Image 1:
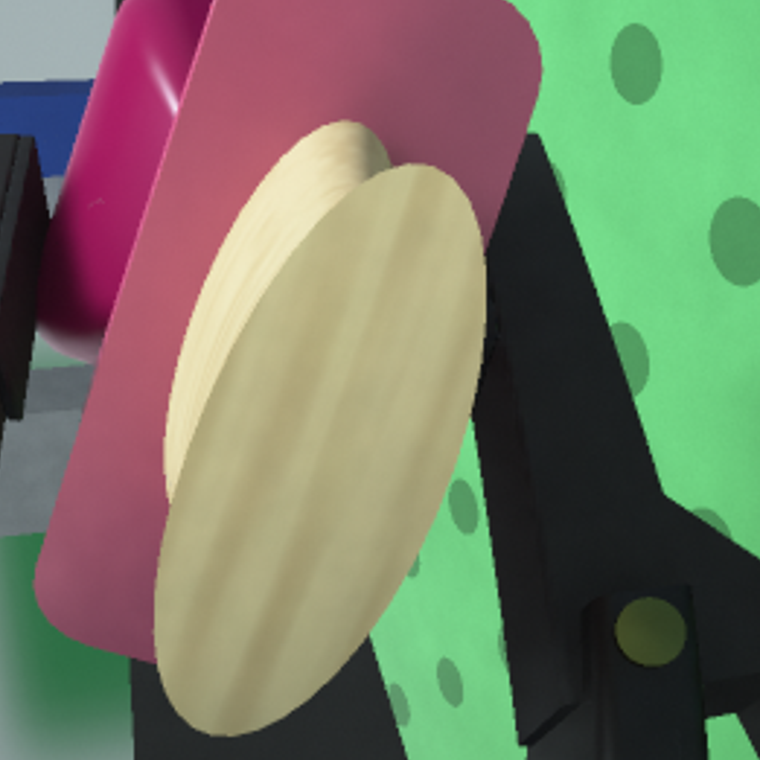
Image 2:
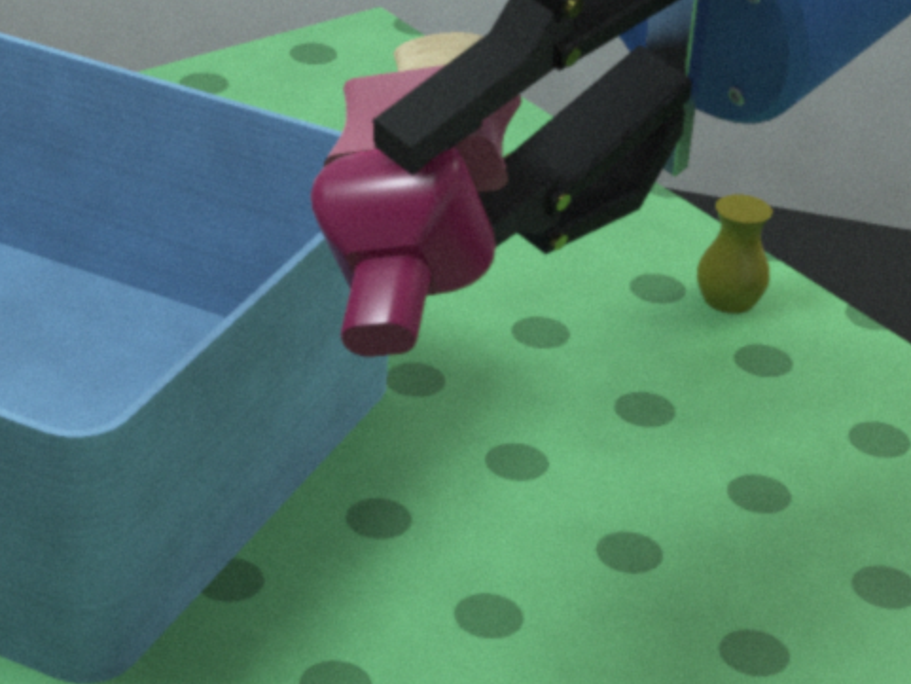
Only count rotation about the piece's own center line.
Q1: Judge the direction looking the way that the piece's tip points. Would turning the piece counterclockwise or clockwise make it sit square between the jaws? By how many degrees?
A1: Counterclockwise, 18°
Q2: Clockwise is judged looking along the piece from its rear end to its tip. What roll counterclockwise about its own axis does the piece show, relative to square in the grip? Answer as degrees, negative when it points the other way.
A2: -18
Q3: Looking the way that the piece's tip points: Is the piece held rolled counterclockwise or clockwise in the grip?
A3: Clockwise
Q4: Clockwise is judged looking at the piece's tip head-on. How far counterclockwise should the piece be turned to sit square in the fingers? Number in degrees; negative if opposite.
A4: -18
